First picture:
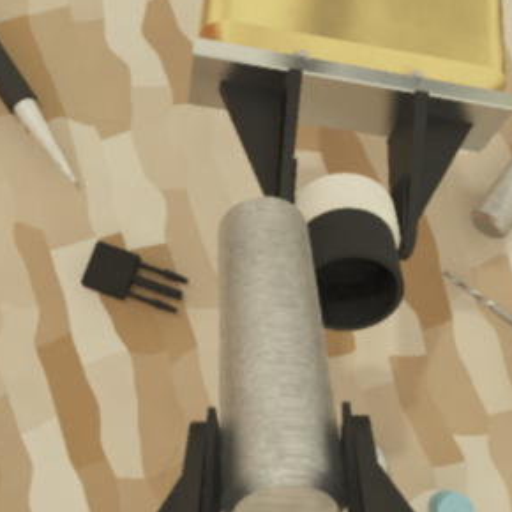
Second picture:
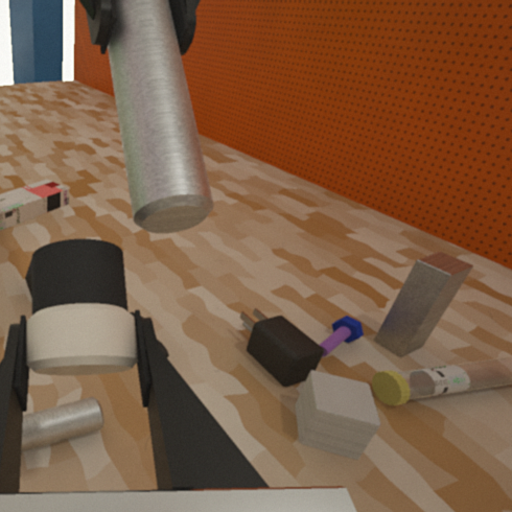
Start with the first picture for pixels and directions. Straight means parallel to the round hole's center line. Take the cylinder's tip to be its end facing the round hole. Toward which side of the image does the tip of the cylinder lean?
Left
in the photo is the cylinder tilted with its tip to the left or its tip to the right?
left
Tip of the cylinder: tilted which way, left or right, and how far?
2.7° to the left
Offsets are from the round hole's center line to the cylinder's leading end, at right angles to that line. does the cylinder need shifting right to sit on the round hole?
yes
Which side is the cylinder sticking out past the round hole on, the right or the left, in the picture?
left
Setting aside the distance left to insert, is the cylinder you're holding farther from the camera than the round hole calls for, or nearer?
Nearer
